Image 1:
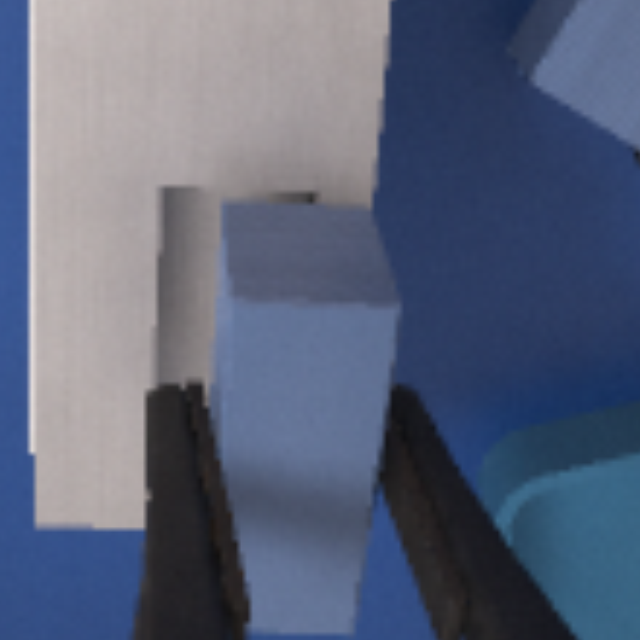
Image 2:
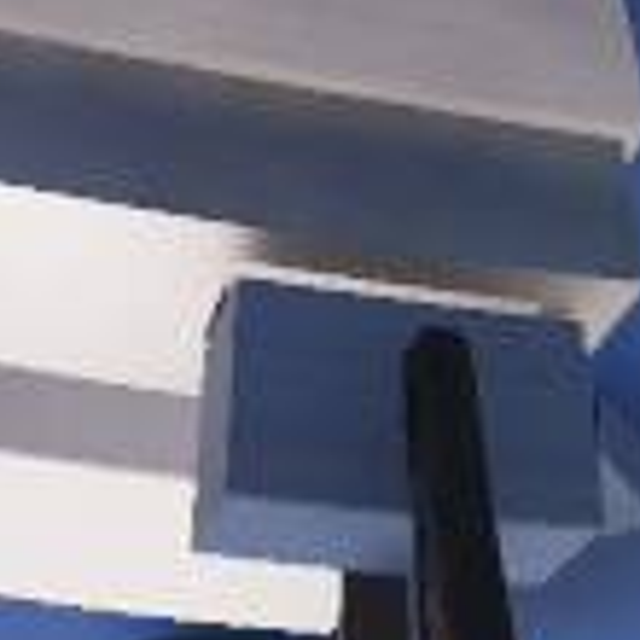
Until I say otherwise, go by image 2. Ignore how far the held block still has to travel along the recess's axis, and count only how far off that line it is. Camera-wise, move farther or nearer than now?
Farther
